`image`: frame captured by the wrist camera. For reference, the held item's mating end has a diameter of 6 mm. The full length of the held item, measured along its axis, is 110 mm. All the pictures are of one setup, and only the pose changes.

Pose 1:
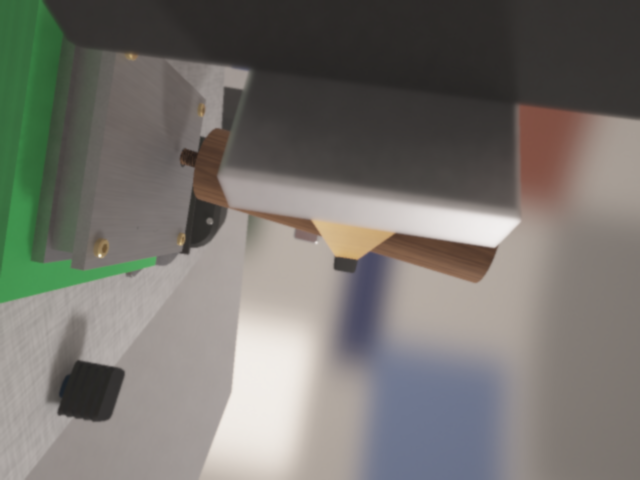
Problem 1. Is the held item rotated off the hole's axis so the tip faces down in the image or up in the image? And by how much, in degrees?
up, 7°
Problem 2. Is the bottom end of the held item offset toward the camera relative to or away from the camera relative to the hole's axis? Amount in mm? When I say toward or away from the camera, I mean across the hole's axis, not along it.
toward, 6.6 mm

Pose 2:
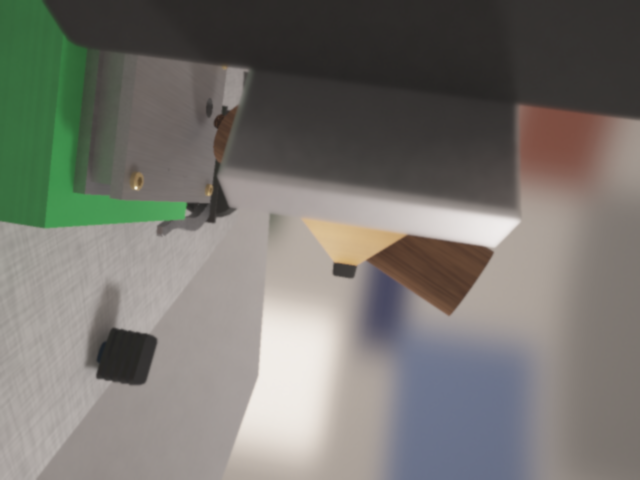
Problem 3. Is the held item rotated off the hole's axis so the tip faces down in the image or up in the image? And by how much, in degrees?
up, 21°
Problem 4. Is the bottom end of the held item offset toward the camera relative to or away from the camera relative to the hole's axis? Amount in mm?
away, 0.1 mm

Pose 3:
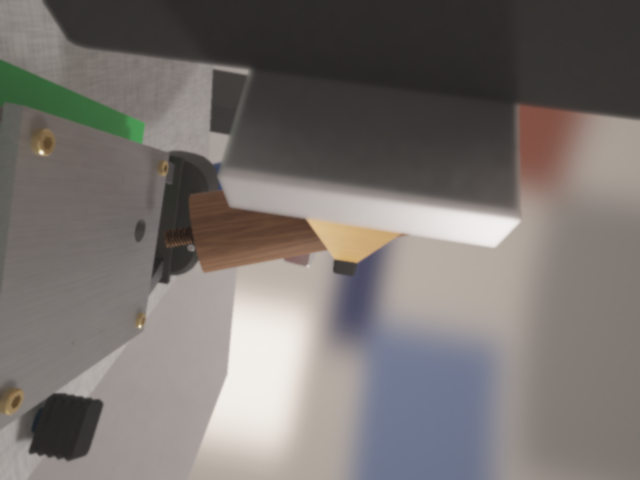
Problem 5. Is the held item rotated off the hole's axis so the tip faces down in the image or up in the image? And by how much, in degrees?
down, 20°
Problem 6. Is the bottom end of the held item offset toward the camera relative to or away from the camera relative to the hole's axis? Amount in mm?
away, 7.6 mm

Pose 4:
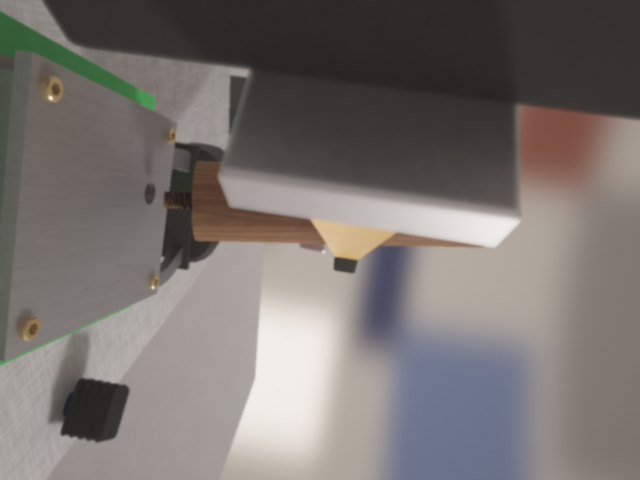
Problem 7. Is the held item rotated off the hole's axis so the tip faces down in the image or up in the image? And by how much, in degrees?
down, 6°
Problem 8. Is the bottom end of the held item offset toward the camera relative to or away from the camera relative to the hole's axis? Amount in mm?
toward, 0.6 mm

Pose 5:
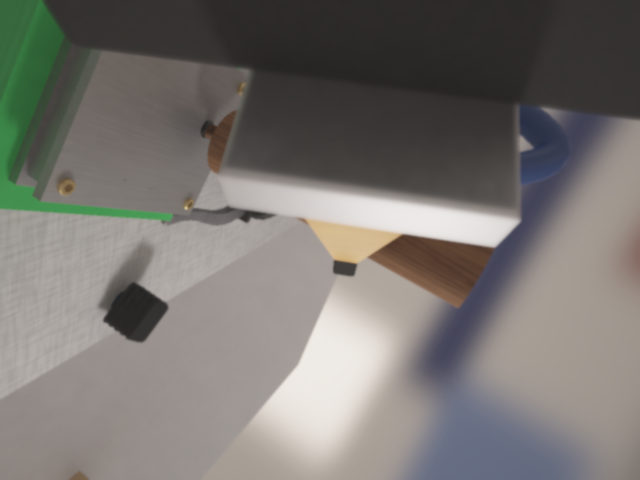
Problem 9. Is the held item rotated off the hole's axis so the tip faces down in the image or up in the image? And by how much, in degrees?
0°
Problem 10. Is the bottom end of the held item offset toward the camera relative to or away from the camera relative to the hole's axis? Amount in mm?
away, 0.2 mm

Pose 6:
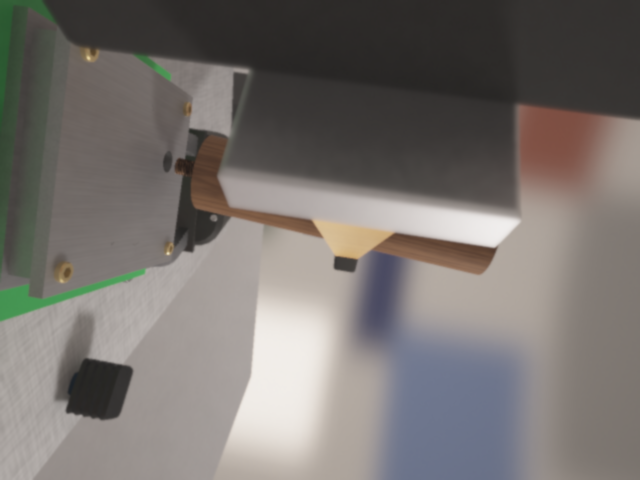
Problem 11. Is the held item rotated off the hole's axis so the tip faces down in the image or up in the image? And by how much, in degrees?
up, 4°
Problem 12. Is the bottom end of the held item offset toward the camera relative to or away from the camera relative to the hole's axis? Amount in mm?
away, 2.4 mm

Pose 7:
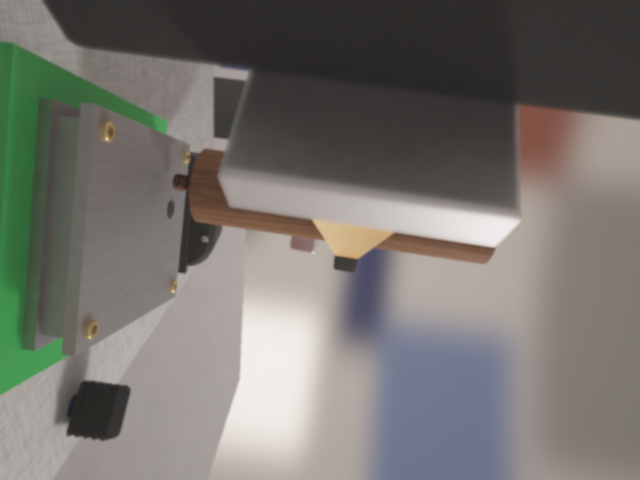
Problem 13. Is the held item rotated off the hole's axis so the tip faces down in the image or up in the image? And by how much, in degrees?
up, 1°
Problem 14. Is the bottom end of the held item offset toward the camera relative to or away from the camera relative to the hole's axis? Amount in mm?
toward, 6.5 mm

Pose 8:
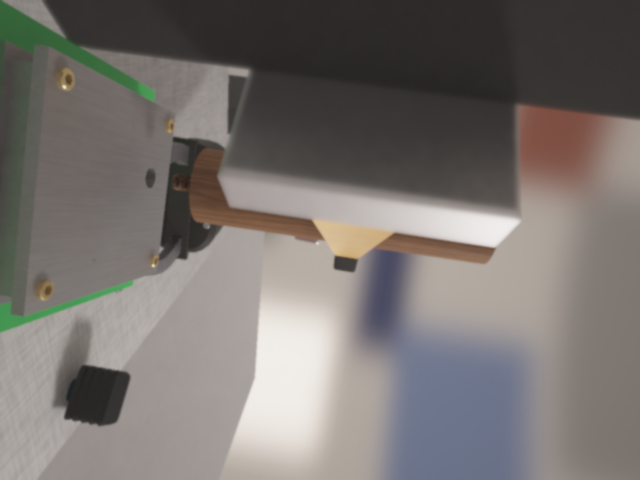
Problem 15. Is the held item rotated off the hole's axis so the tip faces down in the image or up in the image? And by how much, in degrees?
0°
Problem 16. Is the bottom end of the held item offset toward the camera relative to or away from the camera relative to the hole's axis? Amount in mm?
0.0 mm
